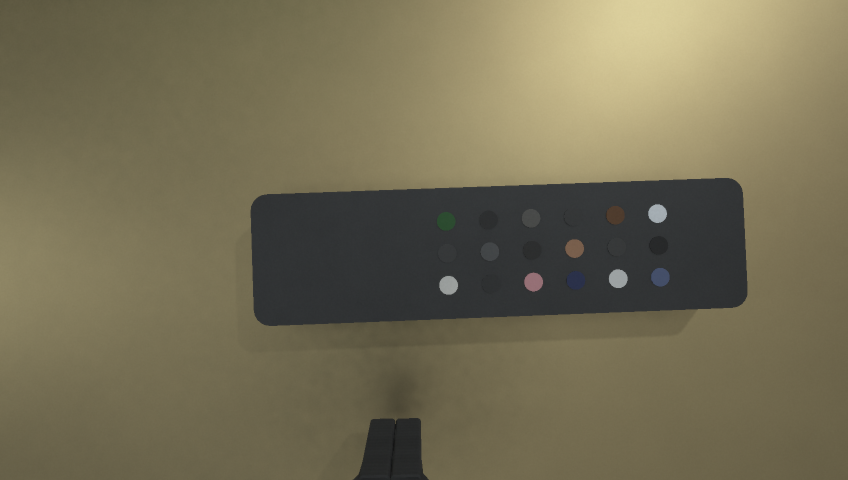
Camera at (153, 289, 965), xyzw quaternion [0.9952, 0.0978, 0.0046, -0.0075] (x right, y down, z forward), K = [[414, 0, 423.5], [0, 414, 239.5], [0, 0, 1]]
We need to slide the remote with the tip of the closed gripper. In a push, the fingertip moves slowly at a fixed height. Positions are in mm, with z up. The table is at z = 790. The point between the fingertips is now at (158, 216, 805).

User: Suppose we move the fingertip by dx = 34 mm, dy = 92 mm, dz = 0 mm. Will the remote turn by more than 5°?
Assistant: No

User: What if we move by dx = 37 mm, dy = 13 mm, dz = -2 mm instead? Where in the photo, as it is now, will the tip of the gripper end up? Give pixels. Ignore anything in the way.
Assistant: (496, 415)

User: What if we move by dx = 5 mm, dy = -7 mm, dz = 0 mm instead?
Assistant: (403, 455)

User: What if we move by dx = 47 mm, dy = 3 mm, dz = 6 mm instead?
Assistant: (521, 456)
